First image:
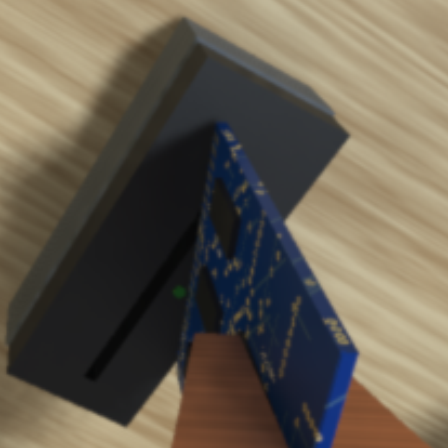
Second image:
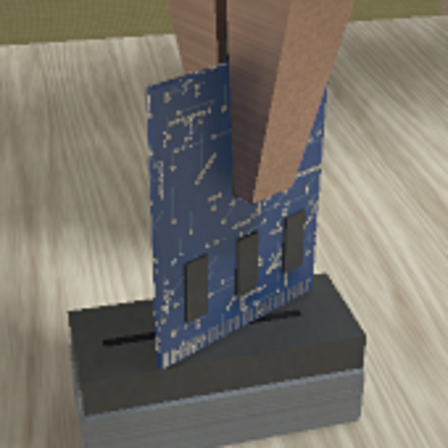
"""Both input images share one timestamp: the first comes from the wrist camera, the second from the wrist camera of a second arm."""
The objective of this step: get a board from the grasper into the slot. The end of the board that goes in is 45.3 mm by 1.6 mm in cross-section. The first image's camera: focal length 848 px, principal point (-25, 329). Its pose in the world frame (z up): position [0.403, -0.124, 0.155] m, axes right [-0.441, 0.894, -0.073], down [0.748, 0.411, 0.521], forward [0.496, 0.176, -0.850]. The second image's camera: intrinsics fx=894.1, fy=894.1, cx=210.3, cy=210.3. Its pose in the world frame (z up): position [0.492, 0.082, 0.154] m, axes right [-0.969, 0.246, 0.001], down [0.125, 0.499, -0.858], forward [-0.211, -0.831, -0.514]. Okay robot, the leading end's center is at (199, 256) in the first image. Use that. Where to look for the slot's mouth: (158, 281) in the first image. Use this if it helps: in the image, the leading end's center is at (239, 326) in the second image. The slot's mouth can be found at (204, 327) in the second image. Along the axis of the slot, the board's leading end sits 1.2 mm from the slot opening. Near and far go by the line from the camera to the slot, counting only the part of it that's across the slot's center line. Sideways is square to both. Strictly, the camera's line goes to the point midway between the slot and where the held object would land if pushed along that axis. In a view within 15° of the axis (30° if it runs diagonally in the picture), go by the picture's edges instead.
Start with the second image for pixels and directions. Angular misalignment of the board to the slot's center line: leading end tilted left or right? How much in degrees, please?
0°
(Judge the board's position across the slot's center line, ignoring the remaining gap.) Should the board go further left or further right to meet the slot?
left
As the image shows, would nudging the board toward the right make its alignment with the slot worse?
Yes
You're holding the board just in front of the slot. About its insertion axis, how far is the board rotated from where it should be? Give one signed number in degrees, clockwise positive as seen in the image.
-26°
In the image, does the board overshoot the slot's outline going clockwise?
No.
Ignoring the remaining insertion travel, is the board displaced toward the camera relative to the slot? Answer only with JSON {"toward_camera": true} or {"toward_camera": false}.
{"toward_camera": true}
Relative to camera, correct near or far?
Far
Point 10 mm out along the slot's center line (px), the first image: (165, 310)
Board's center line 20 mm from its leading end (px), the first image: (219, 318)
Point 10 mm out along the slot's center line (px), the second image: (204, 292)
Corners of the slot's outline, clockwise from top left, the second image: (102, 340), (298, 309), (302, 315), (103, 347)
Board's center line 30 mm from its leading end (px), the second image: (241, 212)
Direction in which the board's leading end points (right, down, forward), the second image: [0.00, 0.86, 0.51]
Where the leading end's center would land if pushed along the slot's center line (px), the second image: (239, 330)
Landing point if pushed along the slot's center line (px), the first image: (197, 253)
